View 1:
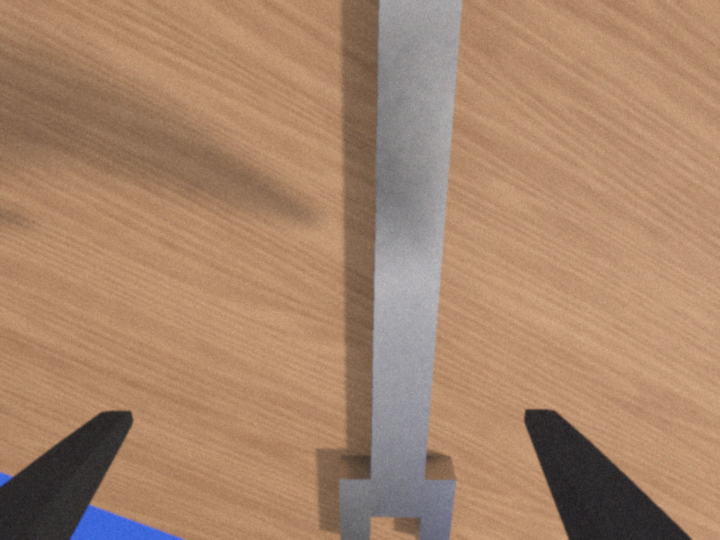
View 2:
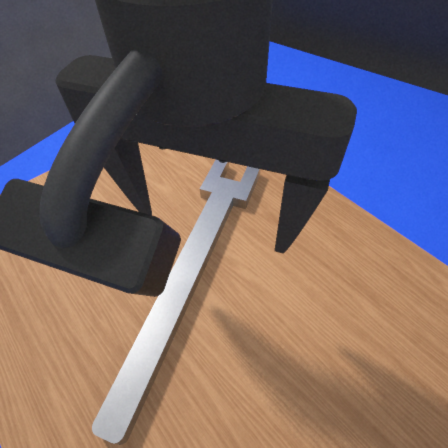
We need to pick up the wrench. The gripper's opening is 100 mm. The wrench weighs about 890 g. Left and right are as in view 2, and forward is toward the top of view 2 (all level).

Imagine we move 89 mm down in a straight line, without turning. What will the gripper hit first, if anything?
The table
